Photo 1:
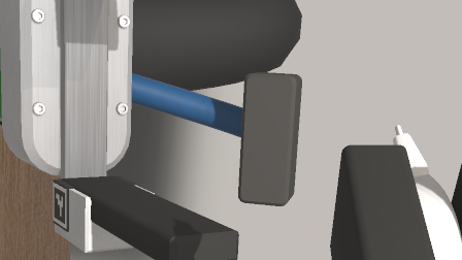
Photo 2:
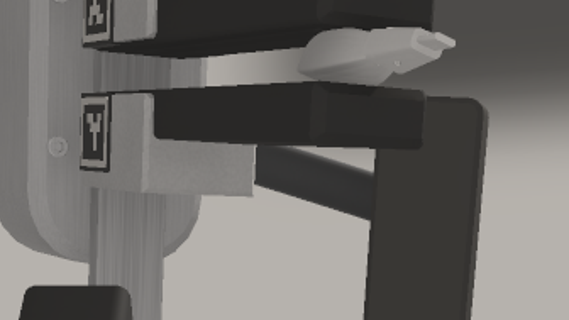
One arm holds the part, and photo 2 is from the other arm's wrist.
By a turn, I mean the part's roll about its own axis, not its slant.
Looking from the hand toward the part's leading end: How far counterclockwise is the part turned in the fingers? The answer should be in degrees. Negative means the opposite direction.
+18
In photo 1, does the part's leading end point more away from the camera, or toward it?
Away
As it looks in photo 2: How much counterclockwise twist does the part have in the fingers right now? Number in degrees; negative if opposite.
-18
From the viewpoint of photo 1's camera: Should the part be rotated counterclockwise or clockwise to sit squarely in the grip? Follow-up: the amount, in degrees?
Clockwise, 18°
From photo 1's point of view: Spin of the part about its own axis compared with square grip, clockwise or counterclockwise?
Counterclockwise
